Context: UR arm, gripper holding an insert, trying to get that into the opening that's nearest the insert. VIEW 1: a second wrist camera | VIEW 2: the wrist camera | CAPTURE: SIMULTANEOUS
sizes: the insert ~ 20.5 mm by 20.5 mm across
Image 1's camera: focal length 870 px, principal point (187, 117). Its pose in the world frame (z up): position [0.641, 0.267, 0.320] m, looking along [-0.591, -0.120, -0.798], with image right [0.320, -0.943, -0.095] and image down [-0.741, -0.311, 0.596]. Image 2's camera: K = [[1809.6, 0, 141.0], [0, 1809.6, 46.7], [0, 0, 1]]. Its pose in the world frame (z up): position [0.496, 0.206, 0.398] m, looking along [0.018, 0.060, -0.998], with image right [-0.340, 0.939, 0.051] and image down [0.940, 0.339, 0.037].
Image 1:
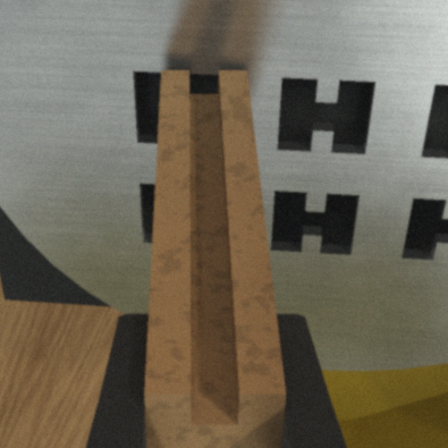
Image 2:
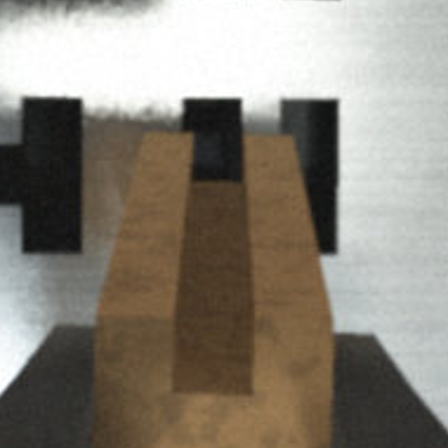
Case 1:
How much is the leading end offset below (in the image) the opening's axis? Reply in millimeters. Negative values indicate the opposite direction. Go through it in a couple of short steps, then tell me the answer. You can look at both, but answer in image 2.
Leading end at (216, 206), opening at (260, 176)
Gap along the axis ≈ 3.3 mm
Pushed straight in, it lands at (214, 203)
Its miss has a component of 26.8 px down in the image
Scale that way ≈ 7.05 px/mm
Offset = 26.8 / 7.05 = 3.8 mm
Final answer: 3.8
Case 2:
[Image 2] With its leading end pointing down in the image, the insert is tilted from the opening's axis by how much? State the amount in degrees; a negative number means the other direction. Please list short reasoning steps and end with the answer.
Leading end at (216, 206)
50 mm back along its center line: (214, 297)
If it were straight, that would be at (258, 262)
The difference has a component of 35.0 px down in the image
At about 8.88 px/mm, that's 35.0 / 8.88 = 3.9 mm
Its back end leans asin(3.9 / 50) = 4° that way, so its leading end points up in the image
Final answer: -4
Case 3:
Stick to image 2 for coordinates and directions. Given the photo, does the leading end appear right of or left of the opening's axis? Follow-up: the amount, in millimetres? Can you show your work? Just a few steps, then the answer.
Leading end at (216, 206), opening at (260, 176)
Gap along the axis ≈ 3.3 mm
Pushed straight in, it lands at (214, 203)
Its miss has a component of 45.6 px left
Scale that way ≈ 7.04 px/mm
Offset = 45.6 / 7.04 = 6.5 mm
Final answer: 6.5 mm left
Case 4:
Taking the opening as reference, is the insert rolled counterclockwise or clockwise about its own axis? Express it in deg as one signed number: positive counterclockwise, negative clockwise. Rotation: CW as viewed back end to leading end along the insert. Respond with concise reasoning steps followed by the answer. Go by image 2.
Across its leading end, its midline runs from (143, 204) to (290, 208)
Matched to the opening, that would run from (143, 205) to (290, 207)
So it's rolled about 0°
Final answer: 0
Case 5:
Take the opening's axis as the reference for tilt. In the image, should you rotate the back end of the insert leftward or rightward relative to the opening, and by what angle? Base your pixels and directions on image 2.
Rightward, 6°
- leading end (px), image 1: (203, 106)
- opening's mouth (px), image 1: (179, 110)
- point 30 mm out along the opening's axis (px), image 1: (165, 188)
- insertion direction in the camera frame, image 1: [0.09, -0.60, 0.80]
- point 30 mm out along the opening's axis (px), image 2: (288, 202)
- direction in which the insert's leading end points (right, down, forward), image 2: [0.05, -0.12, 0.99]
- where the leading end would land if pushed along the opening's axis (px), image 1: (204, 98)
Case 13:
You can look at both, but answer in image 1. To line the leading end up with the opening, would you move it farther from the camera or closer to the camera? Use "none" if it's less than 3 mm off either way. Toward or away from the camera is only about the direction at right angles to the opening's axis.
farther
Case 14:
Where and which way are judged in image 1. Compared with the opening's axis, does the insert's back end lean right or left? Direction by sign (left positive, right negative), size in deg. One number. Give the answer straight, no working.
-5
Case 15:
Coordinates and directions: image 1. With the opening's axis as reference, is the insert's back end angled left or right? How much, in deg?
5 degrees right
